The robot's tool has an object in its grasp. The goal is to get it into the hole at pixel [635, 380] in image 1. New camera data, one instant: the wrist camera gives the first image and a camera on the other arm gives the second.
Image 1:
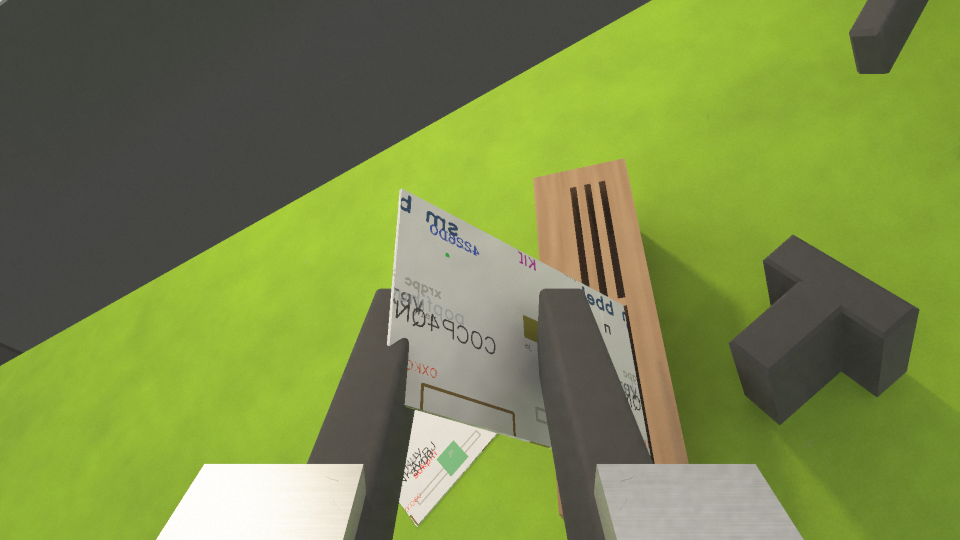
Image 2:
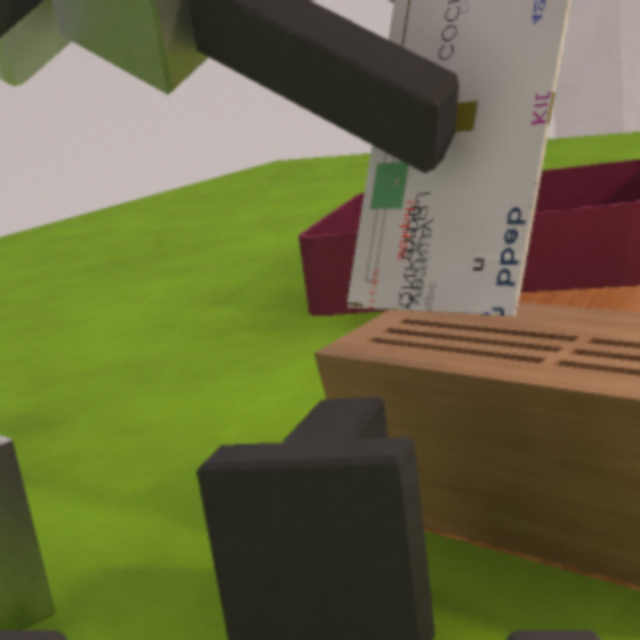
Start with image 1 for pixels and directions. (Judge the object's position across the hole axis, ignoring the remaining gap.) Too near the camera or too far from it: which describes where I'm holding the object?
Too near the camera.
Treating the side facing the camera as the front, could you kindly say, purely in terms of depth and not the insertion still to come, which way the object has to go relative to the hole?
Toward the back
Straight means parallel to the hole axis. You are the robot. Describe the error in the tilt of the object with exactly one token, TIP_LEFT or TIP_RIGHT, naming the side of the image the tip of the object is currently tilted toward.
TIP_RIGHT
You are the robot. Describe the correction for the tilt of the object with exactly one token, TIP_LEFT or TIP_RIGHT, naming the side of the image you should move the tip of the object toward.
TIP_LEFT
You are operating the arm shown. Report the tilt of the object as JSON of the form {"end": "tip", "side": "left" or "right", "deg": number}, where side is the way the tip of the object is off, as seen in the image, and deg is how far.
{"end": "tip", "side": "right", "deg": 32}
